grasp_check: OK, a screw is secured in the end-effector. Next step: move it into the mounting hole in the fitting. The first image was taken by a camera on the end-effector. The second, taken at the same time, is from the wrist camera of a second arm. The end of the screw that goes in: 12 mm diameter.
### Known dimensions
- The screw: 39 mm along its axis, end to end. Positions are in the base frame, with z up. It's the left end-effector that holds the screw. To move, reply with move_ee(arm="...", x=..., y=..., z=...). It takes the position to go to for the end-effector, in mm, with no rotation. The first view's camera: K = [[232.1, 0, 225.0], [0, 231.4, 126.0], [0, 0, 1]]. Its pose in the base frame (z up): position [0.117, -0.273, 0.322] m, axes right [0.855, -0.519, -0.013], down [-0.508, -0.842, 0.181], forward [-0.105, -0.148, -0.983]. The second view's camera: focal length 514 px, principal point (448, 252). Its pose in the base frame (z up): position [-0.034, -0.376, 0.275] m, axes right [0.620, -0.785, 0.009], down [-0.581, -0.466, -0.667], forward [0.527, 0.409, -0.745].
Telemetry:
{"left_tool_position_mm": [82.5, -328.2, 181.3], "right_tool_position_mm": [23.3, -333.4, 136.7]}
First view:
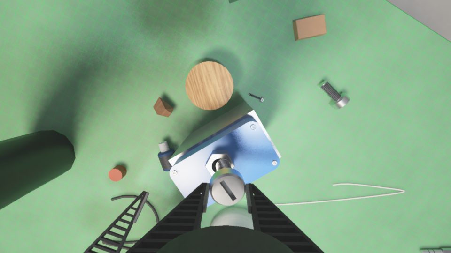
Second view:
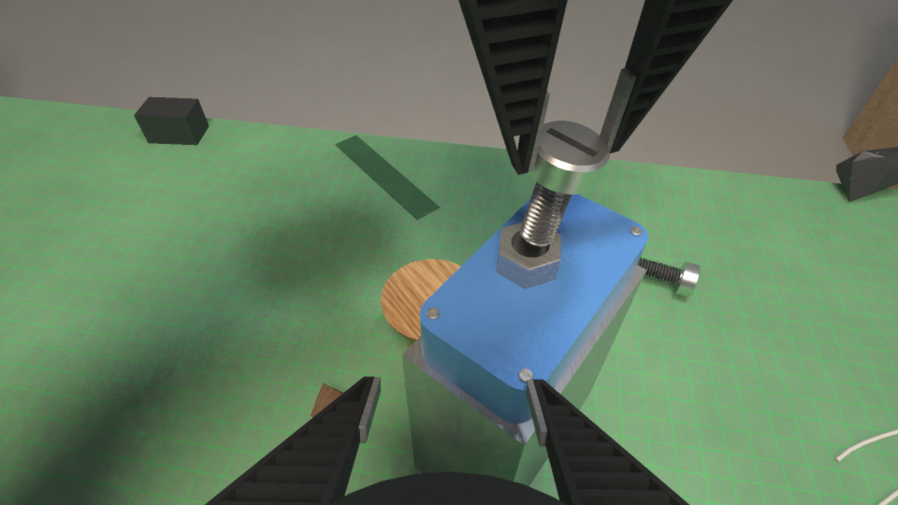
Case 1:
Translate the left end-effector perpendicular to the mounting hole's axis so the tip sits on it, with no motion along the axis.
move_ee(arm="left", x=79.4, y=-327.9, z=181.3)
